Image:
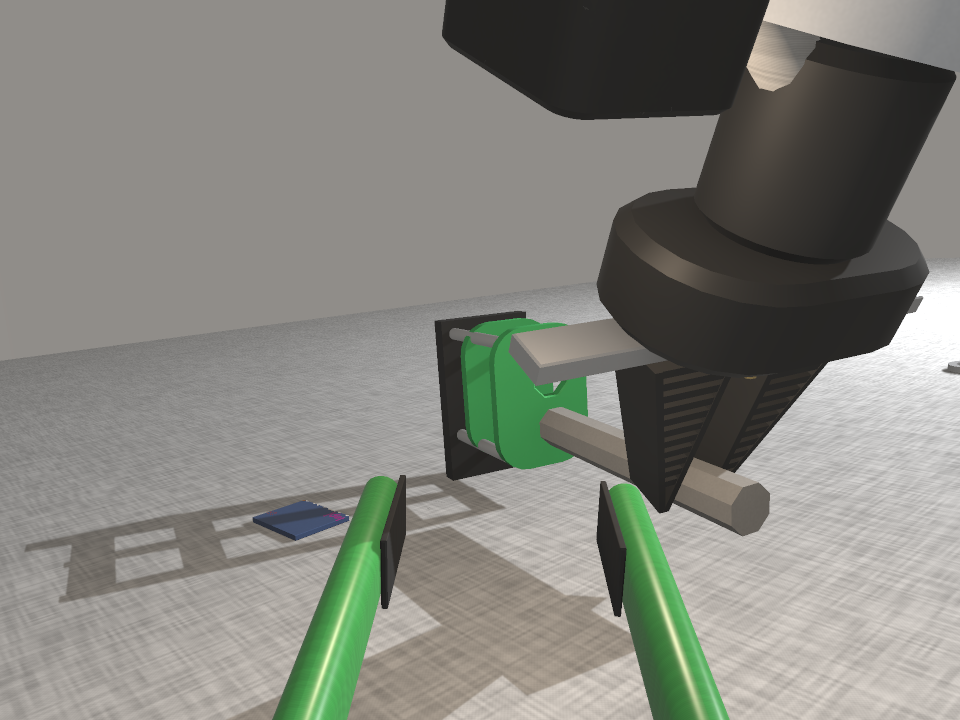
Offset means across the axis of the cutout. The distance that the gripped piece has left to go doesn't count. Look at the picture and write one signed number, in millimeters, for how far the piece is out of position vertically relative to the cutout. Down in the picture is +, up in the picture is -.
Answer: +17.5 mm
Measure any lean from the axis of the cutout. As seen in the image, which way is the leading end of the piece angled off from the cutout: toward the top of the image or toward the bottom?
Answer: top
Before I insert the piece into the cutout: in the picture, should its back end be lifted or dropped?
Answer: Lifted
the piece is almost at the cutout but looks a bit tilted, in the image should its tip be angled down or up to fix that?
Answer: its tip should be angled down.
